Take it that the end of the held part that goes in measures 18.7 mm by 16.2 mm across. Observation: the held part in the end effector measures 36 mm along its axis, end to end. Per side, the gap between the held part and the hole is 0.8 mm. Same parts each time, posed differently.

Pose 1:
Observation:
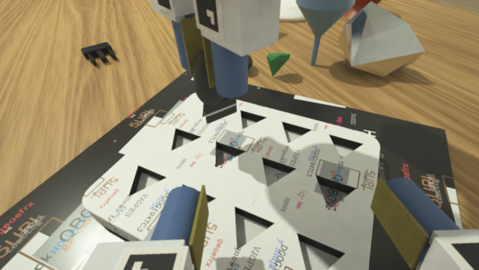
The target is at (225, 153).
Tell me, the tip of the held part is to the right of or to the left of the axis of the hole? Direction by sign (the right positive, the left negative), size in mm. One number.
-1.9
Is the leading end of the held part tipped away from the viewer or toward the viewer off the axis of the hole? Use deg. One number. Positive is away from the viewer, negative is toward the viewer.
0
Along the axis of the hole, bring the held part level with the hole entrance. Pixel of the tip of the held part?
(221, 145)
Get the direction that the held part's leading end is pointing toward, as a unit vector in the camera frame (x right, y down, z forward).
[0.03, 0.72, 0.69]

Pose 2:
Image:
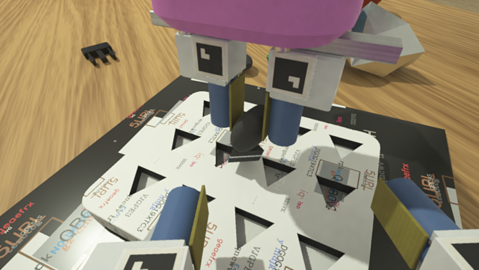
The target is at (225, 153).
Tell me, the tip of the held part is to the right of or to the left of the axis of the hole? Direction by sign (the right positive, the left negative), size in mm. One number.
9.2
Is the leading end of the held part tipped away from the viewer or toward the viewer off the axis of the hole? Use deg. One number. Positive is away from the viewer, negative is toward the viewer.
8
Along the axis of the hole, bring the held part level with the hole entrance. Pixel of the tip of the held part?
(241, 159)
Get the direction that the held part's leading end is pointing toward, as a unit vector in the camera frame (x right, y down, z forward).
[-0.24, 0.62, 0.75]
